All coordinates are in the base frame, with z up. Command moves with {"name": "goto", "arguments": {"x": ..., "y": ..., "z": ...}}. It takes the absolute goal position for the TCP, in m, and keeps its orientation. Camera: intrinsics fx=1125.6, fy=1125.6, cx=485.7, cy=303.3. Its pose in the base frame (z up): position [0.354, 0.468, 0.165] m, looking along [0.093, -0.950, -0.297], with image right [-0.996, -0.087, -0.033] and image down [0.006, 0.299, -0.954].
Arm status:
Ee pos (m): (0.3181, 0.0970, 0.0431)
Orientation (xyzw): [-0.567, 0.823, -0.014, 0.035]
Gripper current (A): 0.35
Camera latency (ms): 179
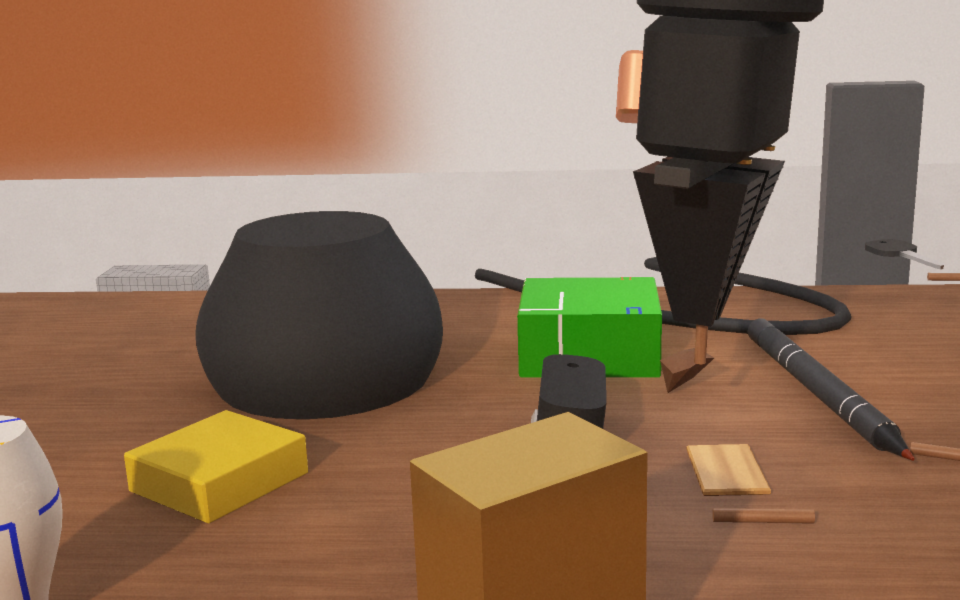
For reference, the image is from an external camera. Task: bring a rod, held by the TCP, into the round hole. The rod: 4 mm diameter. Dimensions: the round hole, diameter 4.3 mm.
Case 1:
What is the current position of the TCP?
(0.3181, 0.0970, 0.0431)
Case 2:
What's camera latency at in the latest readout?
179 ms
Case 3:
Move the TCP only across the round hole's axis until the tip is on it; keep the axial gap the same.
{"name": "goto", "arguments": {"x": 0.3611, "y": 0.0923, "z": 0.0481}}
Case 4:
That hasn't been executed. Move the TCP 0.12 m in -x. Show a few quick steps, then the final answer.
Now at (0.3181, 0.0970, 0.0431)
Move by (-0.1200, 0.0000, 0.0000)
x: 0.3181 - 0.1200 = 0.1981
y: 0.0970 + 0.0000 = 0.0970
z: 0.0431 + 0.0000 = 0.0431
So: {"name": "goto", "arguments": {"x": 0.1981, "y": 0.0970, "z": 0.0431}}
